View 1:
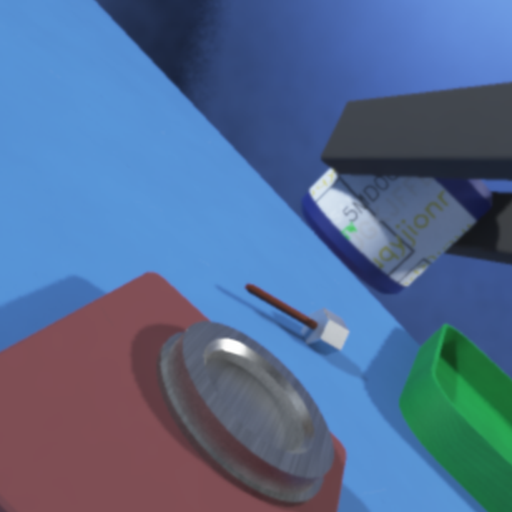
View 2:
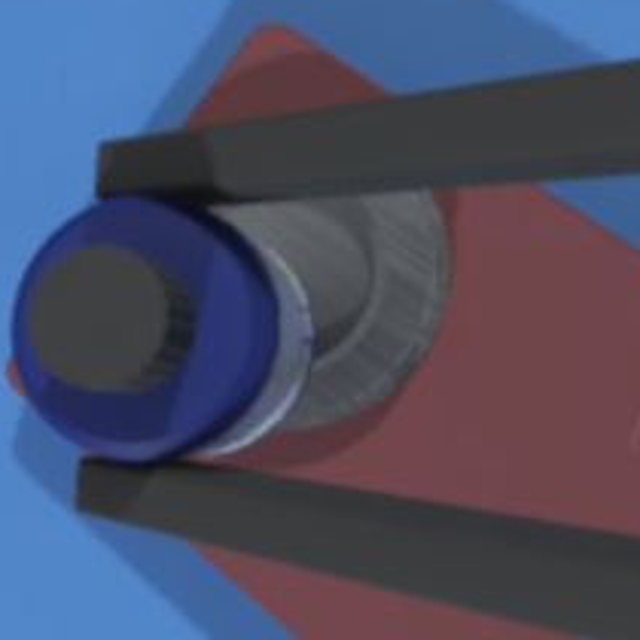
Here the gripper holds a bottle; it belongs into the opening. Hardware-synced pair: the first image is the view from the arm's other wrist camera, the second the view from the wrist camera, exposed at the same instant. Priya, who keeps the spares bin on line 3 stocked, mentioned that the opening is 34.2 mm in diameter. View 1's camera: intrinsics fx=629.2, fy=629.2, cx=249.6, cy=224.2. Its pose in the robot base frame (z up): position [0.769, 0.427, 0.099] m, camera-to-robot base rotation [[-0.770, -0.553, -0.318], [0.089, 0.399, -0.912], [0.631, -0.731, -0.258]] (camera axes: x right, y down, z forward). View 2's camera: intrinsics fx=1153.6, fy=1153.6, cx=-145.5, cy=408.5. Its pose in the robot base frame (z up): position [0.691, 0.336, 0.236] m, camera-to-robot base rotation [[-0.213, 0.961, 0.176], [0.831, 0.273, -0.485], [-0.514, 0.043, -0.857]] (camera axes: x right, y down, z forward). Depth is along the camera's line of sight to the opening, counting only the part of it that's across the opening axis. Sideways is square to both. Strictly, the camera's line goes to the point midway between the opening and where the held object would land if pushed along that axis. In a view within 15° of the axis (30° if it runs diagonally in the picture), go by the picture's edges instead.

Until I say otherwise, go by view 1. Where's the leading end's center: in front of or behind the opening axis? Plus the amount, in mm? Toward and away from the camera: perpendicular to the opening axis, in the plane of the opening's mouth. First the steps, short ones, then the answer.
Leading end at [344, 250], opening at [260, 392]
Gap along the axis ≈ 45.5 mm
Pushed straight in, it lands at [225, 377]
Its miss has a component of 14.4 px toward the viewer
Scale that way ≈ 1.7 px/mm
Offset = 14.4 / 1.7 = 8.5 mm
=> 8.5 mm in front
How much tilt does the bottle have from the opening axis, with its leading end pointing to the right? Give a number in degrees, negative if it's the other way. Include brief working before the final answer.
Leading end at [344, 250]
20 mm back along its center line: [405, 190]
If it were straight, that would be at [402, 187]
The difference has a component of 4.0 px to the right
At about 4.38 px/mm, that's 4.0 / 4.38 = 0.9 mm
Its back end leans asin(0.9 / 20) = 3° that way, so its leading end points to the left
=> -3
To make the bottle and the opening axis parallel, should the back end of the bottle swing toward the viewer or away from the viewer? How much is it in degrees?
2 degrees toward
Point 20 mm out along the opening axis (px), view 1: [309, 341]
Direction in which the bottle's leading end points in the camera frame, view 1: [-0.67, 0.70, 0.23]
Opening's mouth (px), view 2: [268, 273]
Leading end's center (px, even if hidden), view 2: [199, 343]
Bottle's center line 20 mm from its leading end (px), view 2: [159, 333]
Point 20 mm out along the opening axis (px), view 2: [242, 266]
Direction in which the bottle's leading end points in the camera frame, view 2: [0.51, 0.02, 0.86]
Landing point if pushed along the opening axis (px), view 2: [265, 345]
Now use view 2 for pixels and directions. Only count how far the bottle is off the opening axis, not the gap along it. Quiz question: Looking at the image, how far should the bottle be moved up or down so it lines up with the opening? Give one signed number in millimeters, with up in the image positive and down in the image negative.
+12.5 mm
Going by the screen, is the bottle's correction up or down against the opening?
The correction is up on the screen.
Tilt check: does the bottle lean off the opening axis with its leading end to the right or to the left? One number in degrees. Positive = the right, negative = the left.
0
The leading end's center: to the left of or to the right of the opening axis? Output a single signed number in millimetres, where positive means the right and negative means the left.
-0.2
